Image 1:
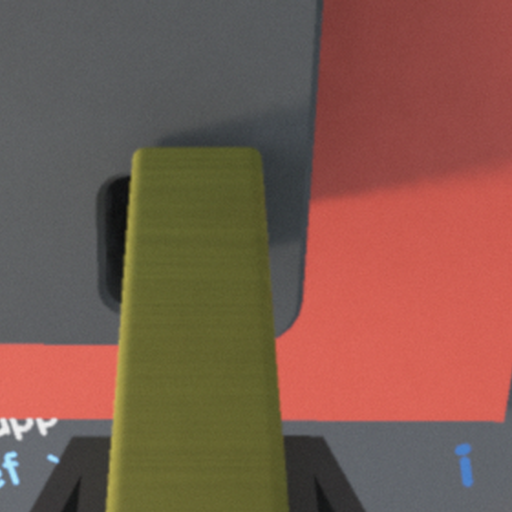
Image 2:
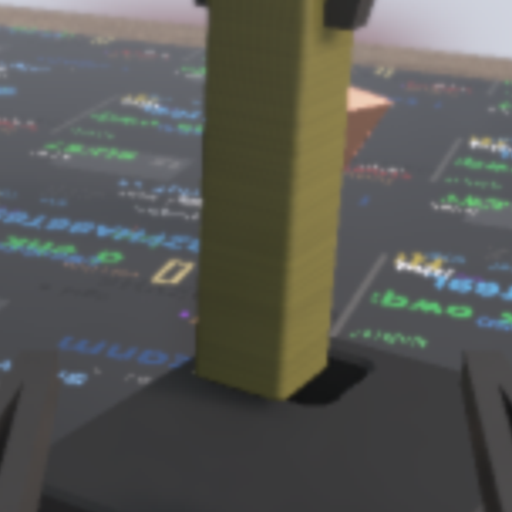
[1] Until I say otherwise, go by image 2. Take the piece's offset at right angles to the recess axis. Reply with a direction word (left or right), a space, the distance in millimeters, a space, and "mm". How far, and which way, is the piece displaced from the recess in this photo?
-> left 6 mm

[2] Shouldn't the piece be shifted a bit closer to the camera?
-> No
